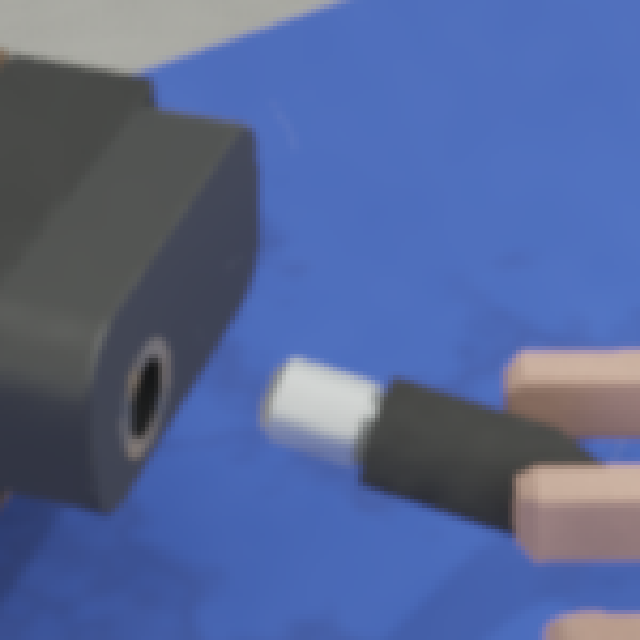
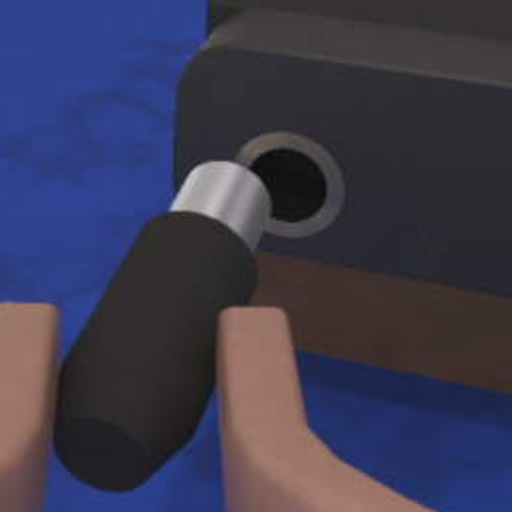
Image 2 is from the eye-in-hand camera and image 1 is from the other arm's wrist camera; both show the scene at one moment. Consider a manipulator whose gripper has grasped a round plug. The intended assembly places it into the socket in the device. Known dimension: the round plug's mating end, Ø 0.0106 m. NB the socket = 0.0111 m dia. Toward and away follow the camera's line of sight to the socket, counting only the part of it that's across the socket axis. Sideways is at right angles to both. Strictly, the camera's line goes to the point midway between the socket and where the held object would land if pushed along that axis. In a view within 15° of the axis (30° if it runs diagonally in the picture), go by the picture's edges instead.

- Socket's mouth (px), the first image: (145, 397)
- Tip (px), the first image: (270, 395)
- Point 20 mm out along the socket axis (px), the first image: (293, 429)
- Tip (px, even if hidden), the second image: (230, 192)
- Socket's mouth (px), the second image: (286, 185)
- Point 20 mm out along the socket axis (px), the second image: (249, 259)
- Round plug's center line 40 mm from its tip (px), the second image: (106, 441)
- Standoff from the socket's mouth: 18.3 mm
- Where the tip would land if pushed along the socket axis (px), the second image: (267, 130)
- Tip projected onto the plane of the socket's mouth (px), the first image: (133, 365)
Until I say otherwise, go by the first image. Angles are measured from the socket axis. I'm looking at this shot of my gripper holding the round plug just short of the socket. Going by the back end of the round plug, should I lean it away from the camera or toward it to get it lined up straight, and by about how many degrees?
Toward the camera, 5°
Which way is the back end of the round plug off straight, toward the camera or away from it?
Away from the camera, by 5°.
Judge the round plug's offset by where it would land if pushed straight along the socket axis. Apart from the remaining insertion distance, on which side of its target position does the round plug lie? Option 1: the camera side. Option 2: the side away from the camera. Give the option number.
1
